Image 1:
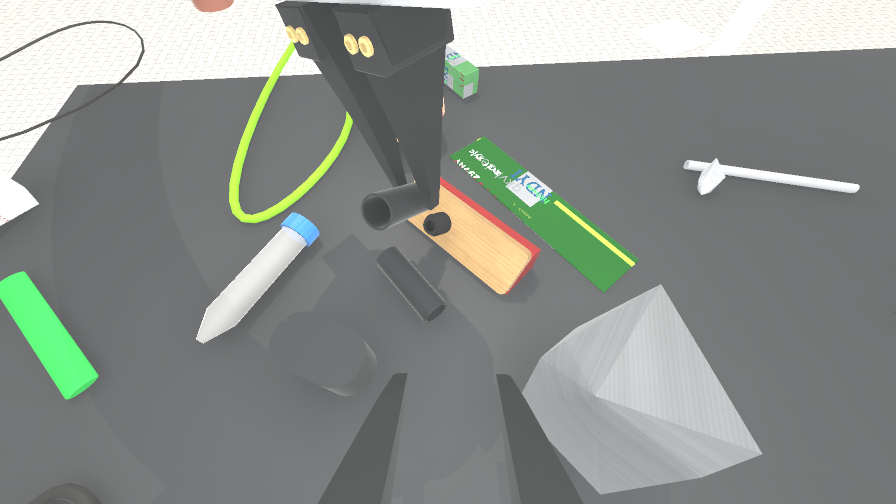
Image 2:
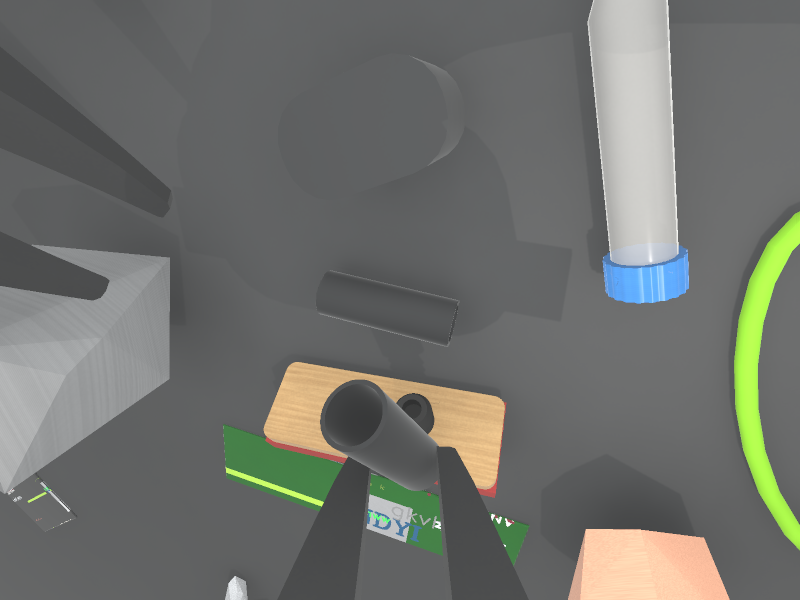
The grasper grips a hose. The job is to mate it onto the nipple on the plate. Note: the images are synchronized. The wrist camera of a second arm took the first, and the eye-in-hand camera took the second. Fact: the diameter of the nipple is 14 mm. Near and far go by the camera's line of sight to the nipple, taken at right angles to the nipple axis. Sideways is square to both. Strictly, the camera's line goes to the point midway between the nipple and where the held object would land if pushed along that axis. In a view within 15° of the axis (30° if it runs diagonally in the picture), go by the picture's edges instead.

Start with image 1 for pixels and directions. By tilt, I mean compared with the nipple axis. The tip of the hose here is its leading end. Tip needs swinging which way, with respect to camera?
Toward the camera.
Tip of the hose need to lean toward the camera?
Yes
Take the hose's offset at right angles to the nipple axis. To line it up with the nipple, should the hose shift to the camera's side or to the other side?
the other side
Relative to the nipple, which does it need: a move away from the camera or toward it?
away
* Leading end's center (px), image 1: x=426, y=194
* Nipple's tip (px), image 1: x=430, y=226
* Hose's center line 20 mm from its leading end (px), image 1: x=408, y=200
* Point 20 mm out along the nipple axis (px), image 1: x=408, y=231
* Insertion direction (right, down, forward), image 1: [0.56, -0.26, 0.79]
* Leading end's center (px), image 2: x=417, y=462
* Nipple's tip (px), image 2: x=411, y=409
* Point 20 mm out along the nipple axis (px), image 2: x=403, y=388
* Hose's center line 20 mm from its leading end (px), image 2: x=396, y=446
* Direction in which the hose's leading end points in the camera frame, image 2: [0.33, 0.52, 0.79]
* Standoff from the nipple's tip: 6.4 mm
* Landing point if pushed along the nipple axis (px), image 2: x=420, y=466
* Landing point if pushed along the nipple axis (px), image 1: x=433, y=193
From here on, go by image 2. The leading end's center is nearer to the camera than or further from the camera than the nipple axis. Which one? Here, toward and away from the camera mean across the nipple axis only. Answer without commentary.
Nearer
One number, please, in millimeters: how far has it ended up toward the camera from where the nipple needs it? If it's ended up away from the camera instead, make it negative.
+19.1 mm
